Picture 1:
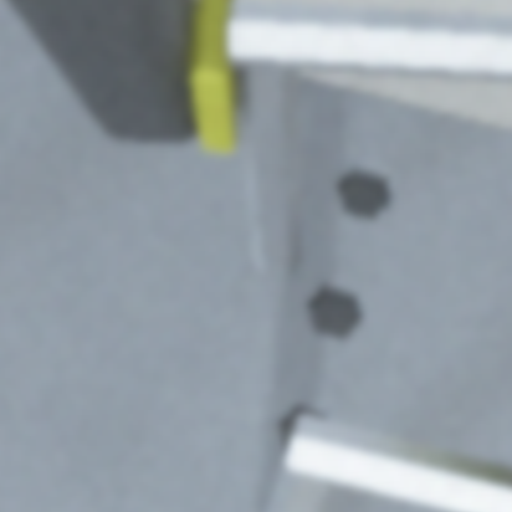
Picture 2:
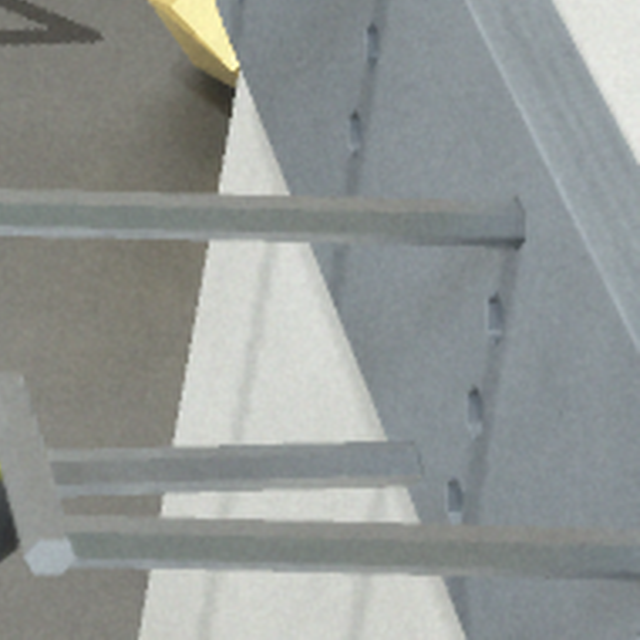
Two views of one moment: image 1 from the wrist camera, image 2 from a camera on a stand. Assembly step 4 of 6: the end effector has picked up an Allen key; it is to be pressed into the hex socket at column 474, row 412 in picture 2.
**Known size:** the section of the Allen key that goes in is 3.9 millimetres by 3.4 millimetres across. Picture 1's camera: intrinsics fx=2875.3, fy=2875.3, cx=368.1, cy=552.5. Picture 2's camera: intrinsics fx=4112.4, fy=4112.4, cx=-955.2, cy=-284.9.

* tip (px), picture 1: [278, 259]
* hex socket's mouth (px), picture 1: [336, 311]
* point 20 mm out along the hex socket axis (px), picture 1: [358, 249]
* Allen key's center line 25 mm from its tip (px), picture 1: [272, 164]
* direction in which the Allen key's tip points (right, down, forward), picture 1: [-0.02, 0.16, 0.99]
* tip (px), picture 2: [415, 463]
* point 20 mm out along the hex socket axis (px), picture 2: [239, 406]
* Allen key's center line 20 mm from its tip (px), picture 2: [182, 469]
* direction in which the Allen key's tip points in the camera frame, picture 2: [1.00, -0.02, 0.04]
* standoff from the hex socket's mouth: 6 mm
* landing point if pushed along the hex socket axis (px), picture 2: [489, 465]
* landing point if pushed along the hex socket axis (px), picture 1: [273, 278]
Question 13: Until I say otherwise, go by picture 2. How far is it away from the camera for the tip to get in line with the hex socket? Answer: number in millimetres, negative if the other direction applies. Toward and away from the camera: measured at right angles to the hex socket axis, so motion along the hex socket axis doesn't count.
3
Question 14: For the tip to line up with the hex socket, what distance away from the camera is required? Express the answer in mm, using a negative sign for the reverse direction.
3
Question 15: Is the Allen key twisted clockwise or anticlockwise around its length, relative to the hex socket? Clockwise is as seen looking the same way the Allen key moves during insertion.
anticlockwise
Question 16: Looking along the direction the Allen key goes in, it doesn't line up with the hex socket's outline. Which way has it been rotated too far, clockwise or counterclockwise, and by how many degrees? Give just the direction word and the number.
counterclockwise 10
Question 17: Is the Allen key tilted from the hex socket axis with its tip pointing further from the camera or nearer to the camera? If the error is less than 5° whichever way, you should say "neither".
neither
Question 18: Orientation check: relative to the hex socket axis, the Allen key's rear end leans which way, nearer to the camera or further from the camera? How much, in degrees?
nearer, 3°
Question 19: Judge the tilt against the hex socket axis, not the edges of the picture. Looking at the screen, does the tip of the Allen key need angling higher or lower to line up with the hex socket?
Lower
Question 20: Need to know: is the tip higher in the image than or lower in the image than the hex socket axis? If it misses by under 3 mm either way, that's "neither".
lower
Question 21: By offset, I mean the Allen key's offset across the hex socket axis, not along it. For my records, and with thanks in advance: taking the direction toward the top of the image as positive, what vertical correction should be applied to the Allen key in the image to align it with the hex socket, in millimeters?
+4 mm
